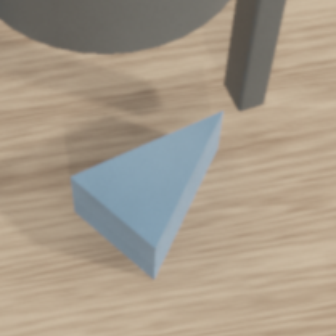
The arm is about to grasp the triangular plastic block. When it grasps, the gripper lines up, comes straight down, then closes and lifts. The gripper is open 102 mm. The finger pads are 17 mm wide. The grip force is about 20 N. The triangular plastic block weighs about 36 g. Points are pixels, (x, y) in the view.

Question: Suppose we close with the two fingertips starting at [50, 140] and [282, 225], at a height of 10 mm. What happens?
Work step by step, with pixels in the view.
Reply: Way in: clear.
The fingers overlap it by 18 mm from their tips.
Width at the pads: 29 mm
Once gripped, the pads press on it about 20° from head-on.
Weight: about 36 g
Center of mass: [150, 194], 9 mm horizontally from the middle of where it's gripped
The pads can hold that.
Answer: It's held firmly, and lifts cleanly.
